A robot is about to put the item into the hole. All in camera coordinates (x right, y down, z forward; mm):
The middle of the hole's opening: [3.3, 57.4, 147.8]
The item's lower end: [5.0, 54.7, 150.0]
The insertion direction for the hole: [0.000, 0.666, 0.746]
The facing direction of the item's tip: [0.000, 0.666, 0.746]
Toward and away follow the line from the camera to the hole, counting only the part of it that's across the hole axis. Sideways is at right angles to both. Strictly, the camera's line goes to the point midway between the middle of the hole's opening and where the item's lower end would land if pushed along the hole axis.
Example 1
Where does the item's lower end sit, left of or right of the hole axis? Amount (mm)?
1.4 mm right
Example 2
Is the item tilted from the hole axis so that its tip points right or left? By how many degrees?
0°
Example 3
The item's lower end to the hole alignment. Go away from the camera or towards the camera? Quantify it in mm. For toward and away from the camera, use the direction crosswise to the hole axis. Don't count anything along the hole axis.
3.6 mm towards
